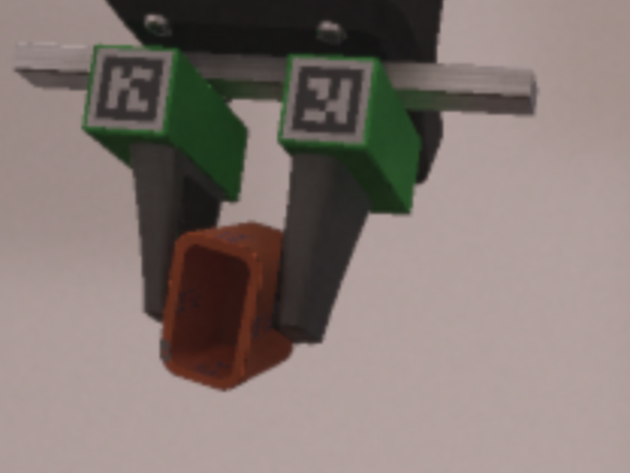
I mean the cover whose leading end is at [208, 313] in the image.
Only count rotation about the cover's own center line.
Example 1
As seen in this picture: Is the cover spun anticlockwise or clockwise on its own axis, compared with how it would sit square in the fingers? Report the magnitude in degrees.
Clockwise, 13°
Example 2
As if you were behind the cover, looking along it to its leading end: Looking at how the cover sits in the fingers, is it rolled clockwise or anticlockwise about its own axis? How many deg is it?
Anticlockwise, 13°
